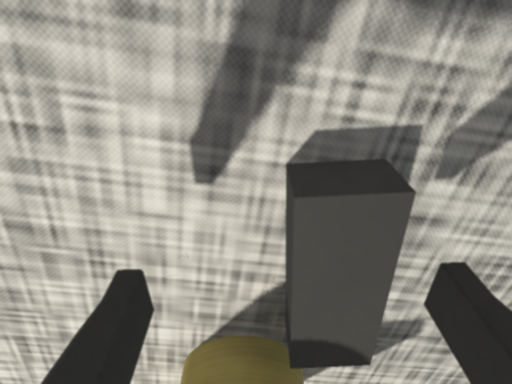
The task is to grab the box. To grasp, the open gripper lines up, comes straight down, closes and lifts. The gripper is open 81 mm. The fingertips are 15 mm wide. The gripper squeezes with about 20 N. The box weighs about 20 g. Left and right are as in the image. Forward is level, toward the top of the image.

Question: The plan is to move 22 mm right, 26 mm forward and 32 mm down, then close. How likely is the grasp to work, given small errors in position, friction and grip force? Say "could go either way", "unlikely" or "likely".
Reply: could go either way
